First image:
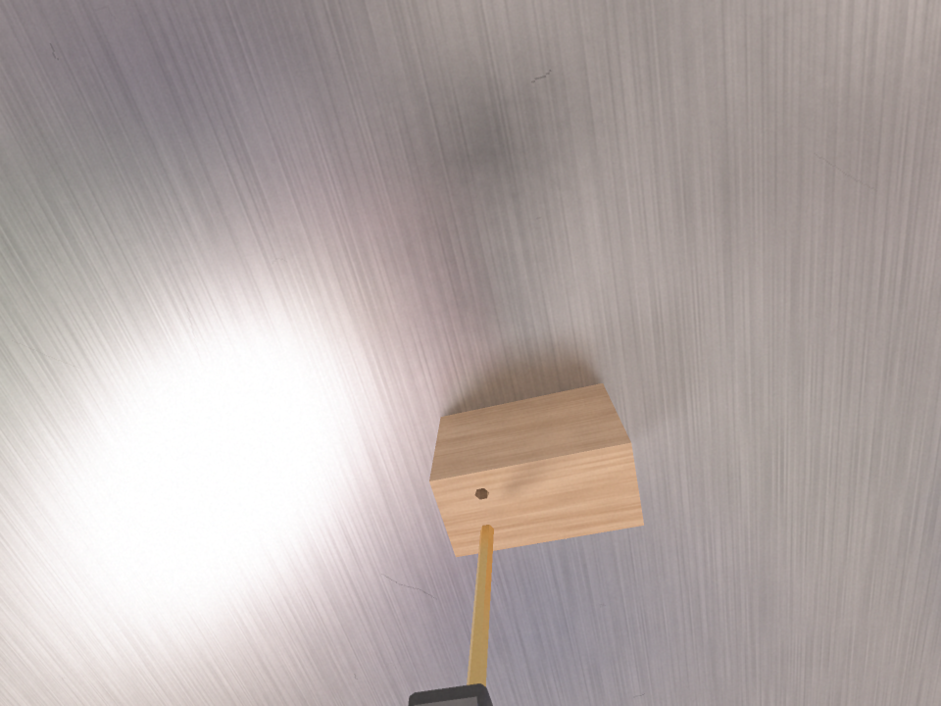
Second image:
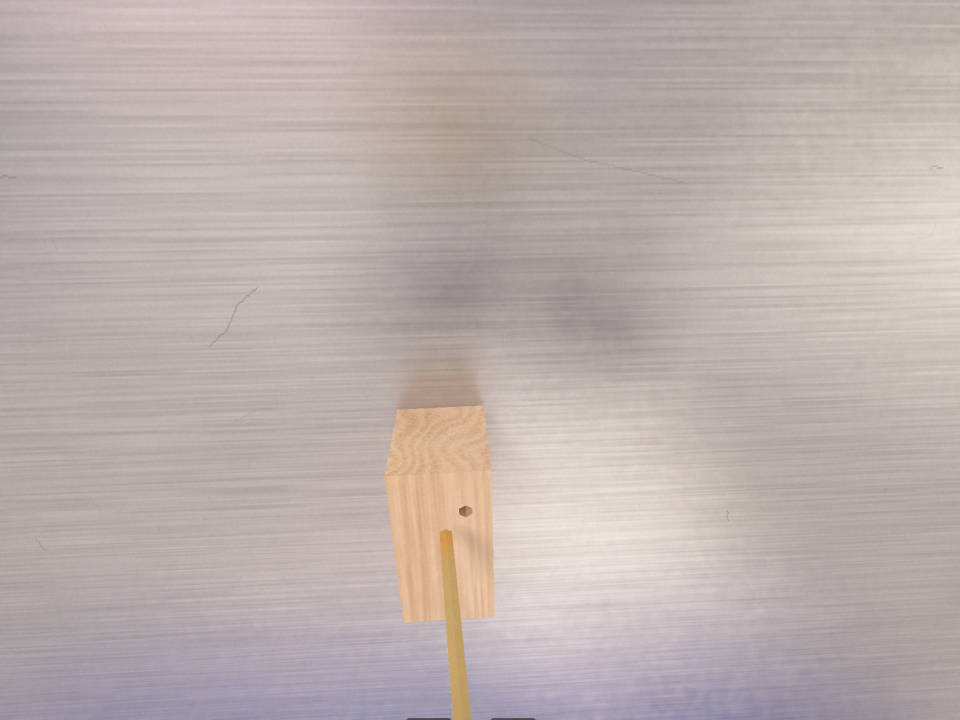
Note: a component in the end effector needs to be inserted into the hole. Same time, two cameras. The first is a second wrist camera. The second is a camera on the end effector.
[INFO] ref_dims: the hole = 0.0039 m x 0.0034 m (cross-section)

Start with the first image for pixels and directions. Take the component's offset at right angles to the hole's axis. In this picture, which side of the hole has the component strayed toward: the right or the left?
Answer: It has strayed toward the right.
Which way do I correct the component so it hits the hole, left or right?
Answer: left
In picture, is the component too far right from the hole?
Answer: Yes
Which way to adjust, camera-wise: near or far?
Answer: Near.
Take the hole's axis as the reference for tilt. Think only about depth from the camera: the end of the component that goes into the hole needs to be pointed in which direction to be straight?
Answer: Toward the camera
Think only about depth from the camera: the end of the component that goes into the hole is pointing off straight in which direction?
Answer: Away from the camera
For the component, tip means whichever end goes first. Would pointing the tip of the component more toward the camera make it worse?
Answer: No
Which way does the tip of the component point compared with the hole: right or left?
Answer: Right
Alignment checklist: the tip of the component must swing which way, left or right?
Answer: left
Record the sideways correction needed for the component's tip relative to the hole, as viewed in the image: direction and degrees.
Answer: Left, 3°
